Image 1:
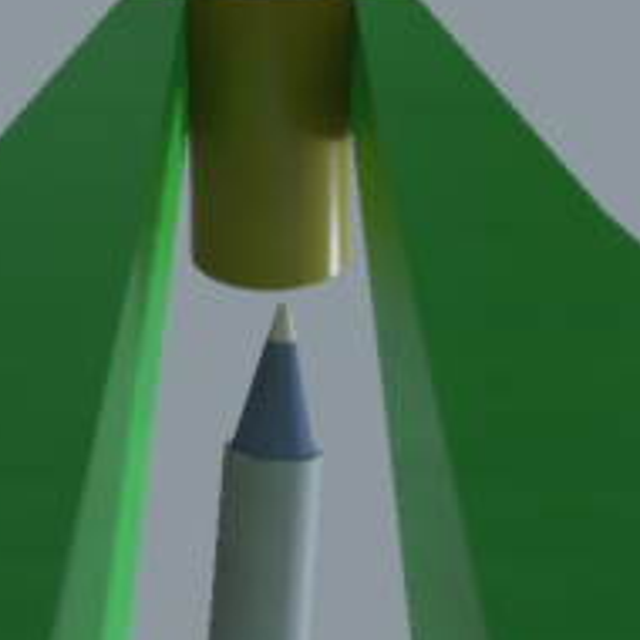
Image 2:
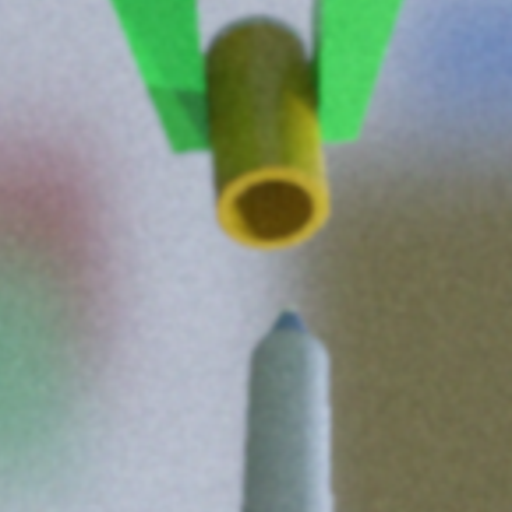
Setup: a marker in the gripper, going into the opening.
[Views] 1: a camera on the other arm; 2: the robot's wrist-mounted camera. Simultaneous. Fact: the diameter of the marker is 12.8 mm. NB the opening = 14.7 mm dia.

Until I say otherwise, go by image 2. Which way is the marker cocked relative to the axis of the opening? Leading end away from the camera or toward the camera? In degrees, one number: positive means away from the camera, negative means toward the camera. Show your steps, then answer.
If it were straight, the marker would be seen about 49° from end-on
It's seen about 30° from end-on
Its tail end leans 49 - 30 = 19° toward the camera, so its leading end points away from the camera
So: 19
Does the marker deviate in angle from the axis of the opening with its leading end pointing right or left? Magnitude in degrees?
Right, 4°
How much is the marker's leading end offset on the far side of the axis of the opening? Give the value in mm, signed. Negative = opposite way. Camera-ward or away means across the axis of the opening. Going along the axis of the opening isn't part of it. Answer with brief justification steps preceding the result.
Image 2: leading end at [288, 305], opening at [271, 211]
Image 1: leading end at [283, 303], opening at [270, 255]
Let g be the gap along the axis, d the offset away from image 2's camera, and s the offset to the right in image 2
s ≈ 1.1 mm
In image 2 it looks 16.1 mm out along the axis: 0.71 g + 0.7 d = 16.1
In image 1 it looks 6.2 mm out along the axis: 0.9 g - 0.43 d + 0.03 s = 6.2
Solving: g = 12.0 mm, d = 10.8 mm
So: 10.8
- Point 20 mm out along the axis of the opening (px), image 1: [271, 403]
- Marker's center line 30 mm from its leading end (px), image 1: [265, 542]
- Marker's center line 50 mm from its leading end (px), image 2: [285, 479]
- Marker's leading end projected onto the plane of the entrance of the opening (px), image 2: [283, 254]
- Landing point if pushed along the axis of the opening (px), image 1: [283, 218]
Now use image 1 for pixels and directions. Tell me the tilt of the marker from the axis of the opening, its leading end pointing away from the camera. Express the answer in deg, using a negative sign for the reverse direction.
19
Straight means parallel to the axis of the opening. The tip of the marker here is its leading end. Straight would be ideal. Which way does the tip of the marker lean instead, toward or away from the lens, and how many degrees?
Away from the lens, 19°
